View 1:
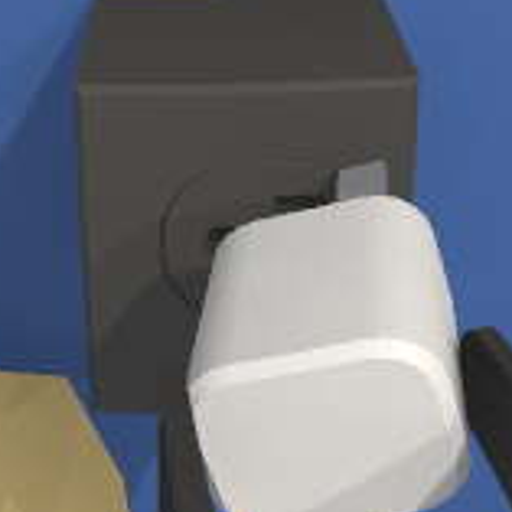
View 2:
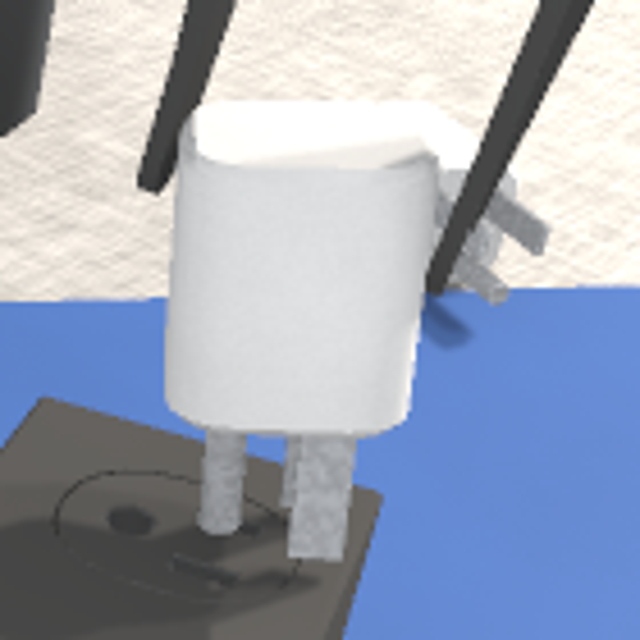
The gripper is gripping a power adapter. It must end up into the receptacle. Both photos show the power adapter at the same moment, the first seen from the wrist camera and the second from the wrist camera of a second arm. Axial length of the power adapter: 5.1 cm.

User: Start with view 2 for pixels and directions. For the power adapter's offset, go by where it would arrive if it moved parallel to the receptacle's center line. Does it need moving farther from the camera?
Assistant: No.
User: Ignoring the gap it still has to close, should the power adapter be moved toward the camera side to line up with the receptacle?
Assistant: Yes
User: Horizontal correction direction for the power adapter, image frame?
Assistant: left
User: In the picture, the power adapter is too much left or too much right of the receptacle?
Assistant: Too much right
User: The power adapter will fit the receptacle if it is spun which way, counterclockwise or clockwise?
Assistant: clockwise
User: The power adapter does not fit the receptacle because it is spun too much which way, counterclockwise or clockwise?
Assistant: counterclockwise
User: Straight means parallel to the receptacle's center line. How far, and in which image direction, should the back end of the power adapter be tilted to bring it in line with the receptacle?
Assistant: 7° to the right
